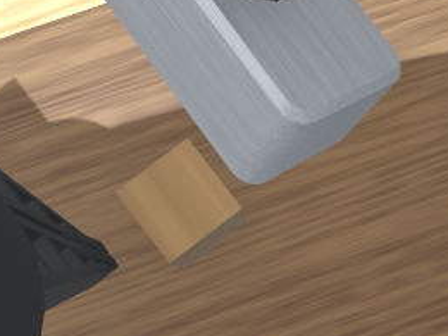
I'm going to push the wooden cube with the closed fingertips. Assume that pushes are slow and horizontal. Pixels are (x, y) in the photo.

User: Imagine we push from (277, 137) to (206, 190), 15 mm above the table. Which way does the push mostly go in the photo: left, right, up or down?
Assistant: left

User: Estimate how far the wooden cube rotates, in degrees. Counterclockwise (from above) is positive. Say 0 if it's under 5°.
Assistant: 0
